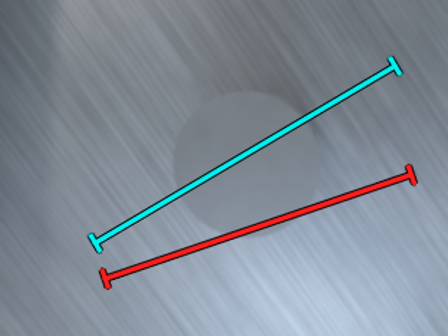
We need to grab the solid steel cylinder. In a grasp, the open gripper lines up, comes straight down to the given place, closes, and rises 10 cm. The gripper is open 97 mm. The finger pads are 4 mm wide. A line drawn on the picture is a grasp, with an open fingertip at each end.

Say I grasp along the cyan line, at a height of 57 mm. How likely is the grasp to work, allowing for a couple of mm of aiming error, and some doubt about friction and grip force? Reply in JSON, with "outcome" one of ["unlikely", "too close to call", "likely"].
{"outcome": "unlikely"}
